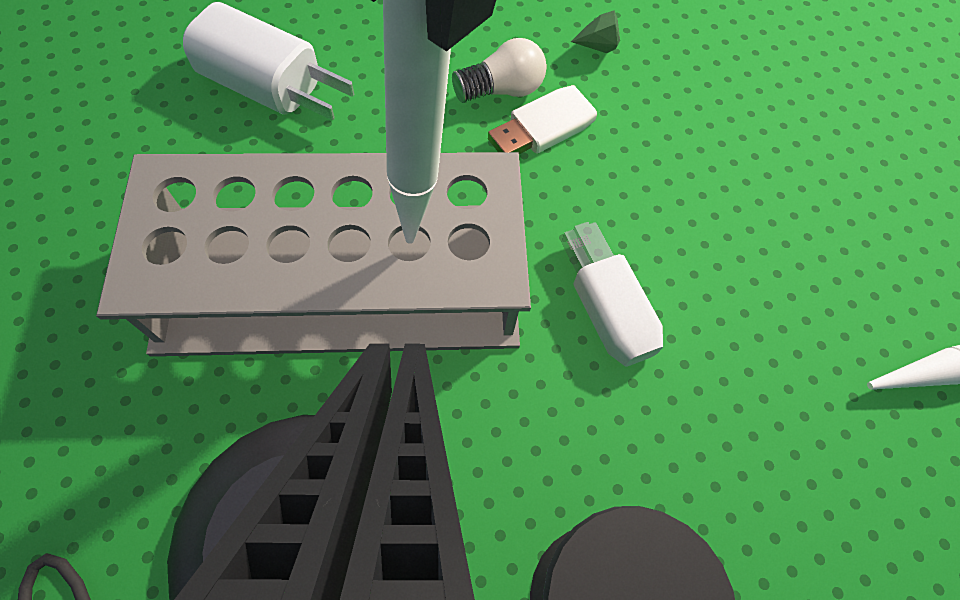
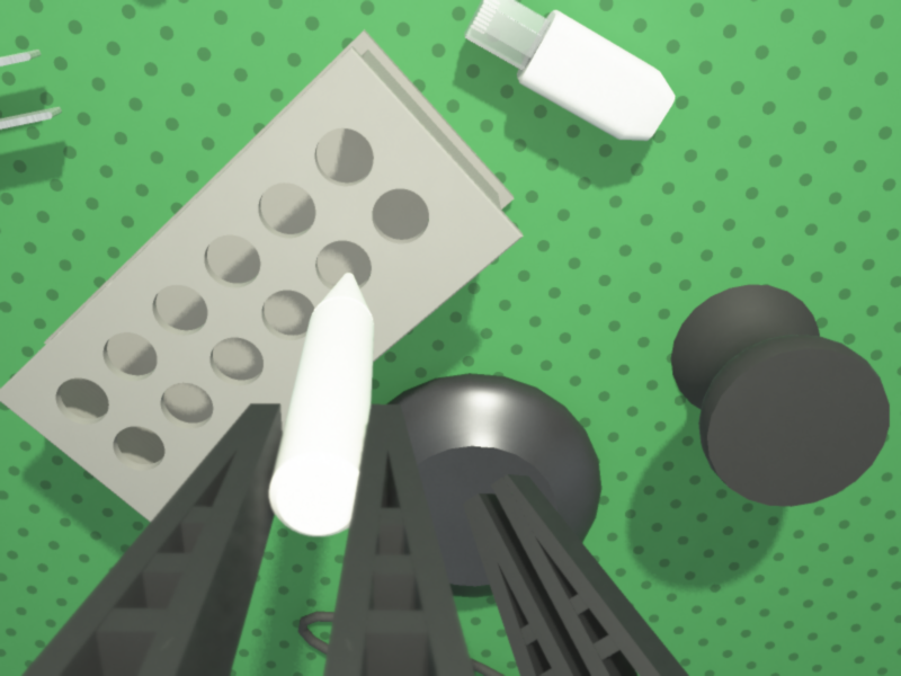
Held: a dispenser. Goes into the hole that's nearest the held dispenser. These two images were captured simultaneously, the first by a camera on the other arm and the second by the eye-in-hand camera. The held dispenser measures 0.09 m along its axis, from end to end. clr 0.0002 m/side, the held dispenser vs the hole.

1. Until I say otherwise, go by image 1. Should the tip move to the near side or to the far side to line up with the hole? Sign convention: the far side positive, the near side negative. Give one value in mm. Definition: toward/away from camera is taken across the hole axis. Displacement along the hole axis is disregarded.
1.7
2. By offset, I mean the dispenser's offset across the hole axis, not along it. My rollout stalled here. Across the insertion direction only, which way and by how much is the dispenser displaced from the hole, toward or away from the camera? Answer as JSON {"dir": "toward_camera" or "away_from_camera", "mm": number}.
{"dir": "toward_camera", "mm": 1.7}
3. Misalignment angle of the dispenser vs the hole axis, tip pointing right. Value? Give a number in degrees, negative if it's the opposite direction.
-5
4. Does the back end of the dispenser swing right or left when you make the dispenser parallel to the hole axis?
Left
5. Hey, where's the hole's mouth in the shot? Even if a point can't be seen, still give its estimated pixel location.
(409, 242)
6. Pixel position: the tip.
(409, 240)
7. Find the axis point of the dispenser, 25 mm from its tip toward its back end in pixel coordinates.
(411, 187)
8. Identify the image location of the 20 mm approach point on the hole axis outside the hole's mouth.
(404, 203)
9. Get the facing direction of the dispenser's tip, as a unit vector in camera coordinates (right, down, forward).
[-0.12, 0.42, 0.90]
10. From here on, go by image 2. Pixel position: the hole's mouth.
(343, 267)
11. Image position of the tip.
(348, 278)
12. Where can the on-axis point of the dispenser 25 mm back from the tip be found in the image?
(343, 318)
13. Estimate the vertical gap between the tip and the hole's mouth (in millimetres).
4.2
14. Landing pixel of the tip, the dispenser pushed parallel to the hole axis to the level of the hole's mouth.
(350, 271)
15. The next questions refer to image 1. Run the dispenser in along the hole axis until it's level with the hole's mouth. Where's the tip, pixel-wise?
(410, 247)
